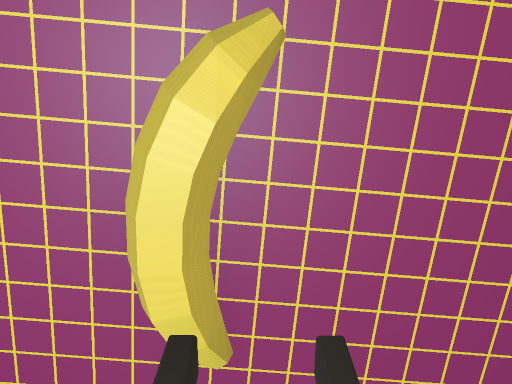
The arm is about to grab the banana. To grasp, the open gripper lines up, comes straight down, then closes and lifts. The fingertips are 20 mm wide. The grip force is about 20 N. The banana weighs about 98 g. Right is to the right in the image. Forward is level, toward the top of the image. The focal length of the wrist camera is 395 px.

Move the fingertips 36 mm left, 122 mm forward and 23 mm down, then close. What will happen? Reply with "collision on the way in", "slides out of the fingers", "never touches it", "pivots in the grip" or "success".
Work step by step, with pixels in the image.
Open fingertips: [100, 44] and [226, 44]
Their height above the table: 10 mm
Way in: a finger hits the banana at [228, 66].
Answer: collision on the way in
